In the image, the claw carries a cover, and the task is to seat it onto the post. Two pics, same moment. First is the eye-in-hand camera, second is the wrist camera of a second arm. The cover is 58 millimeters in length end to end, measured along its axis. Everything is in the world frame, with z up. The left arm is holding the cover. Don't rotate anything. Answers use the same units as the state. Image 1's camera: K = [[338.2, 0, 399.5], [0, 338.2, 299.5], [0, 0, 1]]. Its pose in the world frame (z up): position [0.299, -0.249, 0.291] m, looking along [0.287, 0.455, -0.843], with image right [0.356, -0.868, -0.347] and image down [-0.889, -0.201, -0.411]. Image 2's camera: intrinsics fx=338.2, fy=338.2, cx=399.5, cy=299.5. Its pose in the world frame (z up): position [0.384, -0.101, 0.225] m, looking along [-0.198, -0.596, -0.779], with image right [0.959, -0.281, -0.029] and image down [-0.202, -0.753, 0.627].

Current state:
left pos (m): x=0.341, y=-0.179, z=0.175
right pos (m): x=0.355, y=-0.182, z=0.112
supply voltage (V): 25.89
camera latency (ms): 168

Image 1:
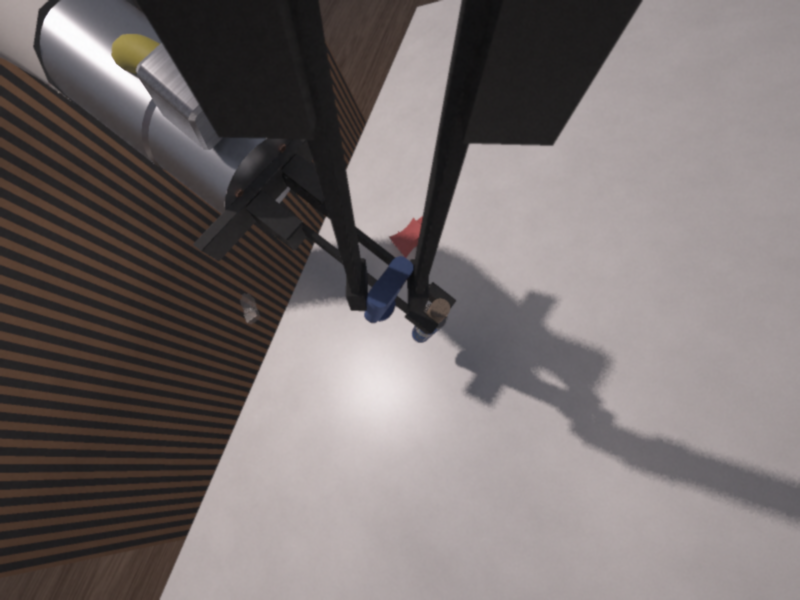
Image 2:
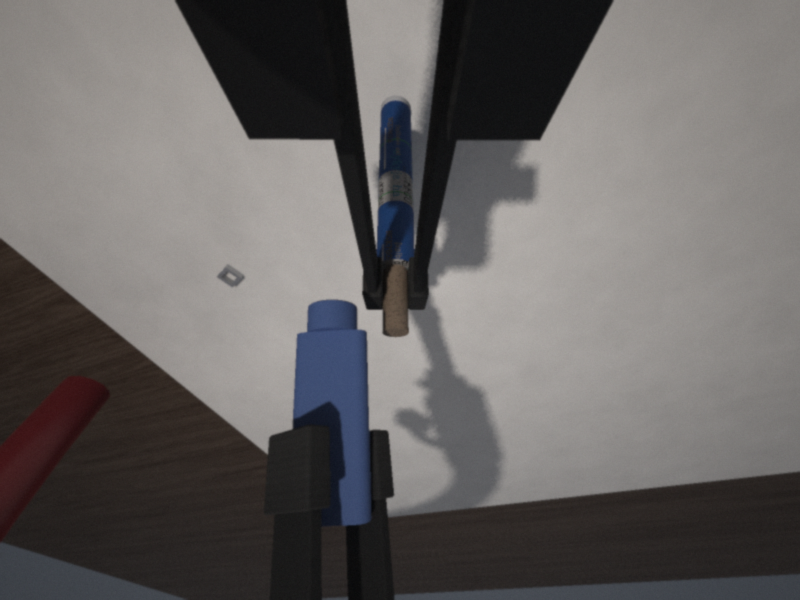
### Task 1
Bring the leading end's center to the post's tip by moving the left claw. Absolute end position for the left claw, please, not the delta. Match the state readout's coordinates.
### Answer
x=0.353, y=-0.206, z=0.162
